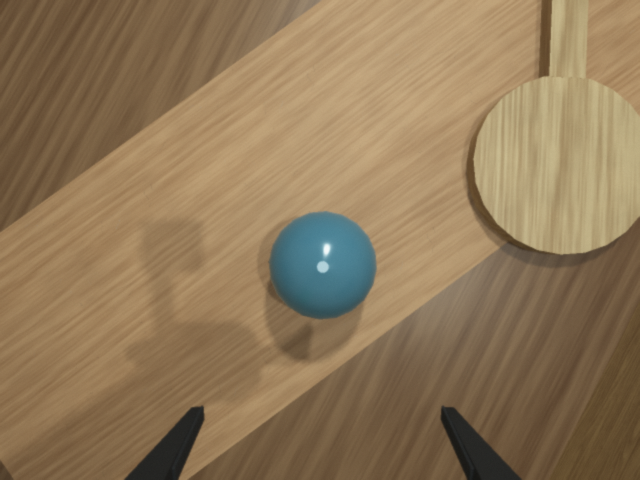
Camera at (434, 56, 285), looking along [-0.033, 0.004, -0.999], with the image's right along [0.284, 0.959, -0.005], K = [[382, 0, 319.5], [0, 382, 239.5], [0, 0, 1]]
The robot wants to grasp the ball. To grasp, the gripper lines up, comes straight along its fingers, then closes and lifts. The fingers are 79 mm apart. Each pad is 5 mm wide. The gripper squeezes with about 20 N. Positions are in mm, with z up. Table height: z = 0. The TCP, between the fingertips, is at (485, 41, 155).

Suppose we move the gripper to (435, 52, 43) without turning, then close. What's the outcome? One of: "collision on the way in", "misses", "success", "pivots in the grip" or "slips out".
success

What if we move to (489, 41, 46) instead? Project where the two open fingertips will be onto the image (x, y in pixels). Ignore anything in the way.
(260, 345) and (387, 345)

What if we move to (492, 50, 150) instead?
(240, 417) and (467, 417)
